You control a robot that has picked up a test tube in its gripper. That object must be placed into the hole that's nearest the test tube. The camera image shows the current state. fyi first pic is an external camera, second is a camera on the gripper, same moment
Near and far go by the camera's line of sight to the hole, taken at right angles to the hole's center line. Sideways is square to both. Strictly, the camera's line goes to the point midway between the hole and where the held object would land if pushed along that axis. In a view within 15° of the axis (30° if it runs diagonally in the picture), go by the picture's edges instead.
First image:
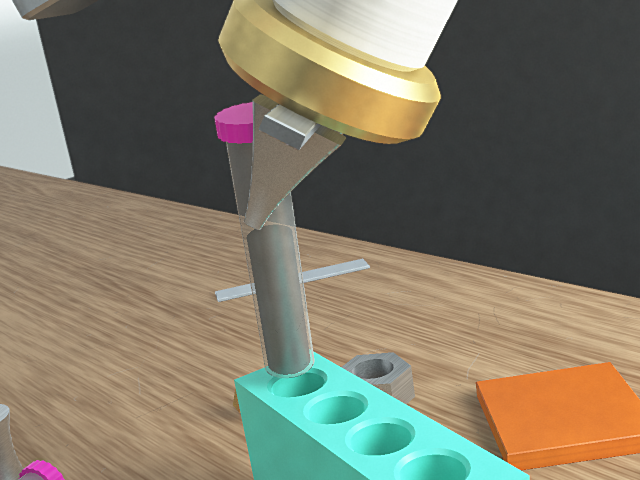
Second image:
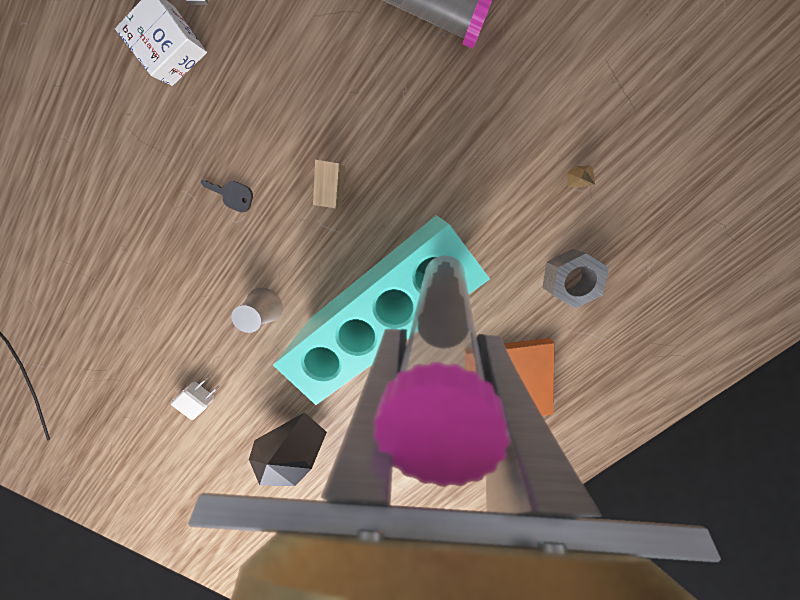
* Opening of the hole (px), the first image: [297, 381]
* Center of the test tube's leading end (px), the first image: [289, 365]
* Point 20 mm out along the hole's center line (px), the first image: [290, 340]
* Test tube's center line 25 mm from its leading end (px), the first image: [282, 316]
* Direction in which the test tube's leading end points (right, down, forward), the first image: [0.12, 0.89, 0.43]
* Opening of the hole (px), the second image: [435, 277]
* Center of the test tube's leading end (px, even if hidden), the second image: [444, 274]
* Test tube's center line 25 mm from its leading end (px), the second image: [444, 289]
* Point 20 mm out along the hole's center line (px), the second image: [438, 287]
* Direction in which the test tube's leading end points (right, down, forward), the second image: [0.15, -0.37, 0.92]
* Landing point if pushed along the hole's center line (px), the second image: [443, 271]
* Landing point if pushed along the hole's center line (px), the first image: [291, 377]
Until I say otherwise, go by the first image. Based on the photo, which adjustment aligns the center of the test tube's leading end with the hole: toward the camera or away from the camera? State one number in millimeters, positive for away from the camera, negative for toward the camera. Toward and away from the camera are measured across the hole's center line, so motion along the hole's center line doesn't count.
-5.3
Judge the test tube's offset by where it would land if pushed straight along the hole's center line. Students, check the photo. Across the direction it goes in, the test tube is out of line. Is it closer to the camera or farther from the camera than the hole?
Farther
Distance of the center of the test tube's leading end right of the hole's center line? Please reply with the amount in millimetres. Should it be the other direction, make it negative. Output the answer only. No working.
-2.0
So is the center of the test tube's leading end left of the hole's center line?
Yes
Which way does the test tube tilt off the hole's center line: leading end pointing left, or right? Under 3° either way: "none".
none
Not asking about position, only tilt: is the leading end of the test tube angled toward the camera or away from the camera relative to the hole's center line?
Away
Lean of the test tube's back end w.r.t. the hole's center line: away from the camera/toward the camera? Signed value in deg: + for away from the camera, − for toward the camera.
-8
